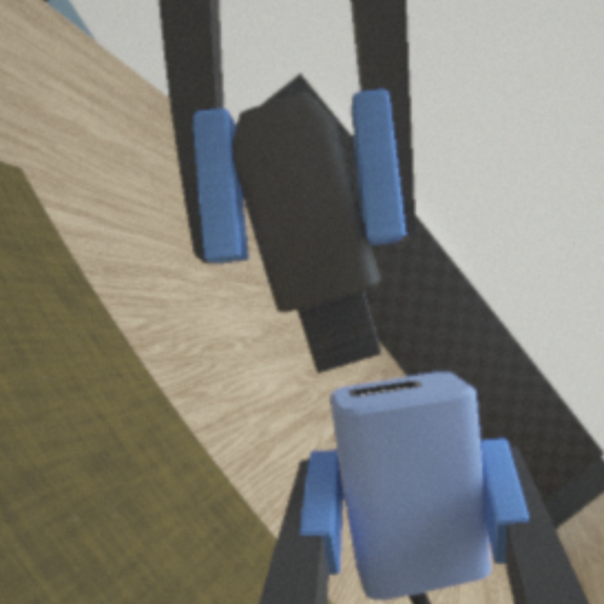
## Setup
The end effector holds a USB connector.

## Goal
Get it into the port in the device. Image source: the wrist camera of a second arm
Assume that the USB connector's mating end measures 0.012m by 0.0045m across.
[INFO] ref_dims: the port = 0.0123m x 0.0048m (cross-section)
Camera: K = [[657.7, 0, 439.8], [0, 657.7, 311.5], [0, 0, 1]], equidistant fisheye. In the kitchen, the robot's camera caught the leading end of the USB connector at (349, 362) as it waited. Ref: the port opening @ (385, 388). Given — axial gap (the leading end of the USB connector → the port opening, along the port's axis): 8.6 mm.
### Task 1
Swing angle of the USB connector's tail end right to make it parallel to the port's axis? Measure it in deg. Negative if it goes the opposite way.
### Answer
10

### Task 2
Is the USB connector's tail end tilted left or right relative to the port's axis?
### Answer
Left

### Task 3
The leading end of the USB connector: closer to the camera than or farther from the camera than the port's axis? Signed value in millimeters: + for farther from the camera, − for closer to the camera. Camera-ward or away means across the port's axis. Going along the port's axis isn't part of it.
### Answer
-12.2

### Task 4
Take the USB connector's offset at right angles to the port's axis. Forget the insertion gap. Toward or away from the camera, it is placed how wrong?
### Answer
Too much toward the camera

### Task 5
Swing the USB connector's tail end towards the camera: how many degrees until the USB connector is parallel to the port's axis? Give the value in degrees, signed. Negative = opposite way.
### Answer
-2

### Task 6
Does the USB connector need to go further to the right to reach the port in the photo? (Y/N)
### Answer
Y

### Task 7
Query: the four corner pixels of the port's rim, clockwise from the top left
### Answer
(353, 390), (412, 381), (417, 386), (356, 395)

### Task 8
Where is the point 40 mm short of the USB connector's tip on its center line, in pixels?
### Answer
(284, 143)

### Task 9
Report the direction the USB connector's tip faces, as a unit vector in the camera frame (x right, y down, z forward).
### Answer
[0.26, 0.95, 0.18]

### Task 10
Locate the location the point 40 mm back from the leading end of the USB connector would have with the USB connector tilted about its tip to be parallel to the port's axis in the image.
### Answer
(324, 136)

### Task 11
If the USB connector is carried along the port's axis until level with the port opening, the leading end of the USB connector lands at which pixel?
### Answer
(355, 408)
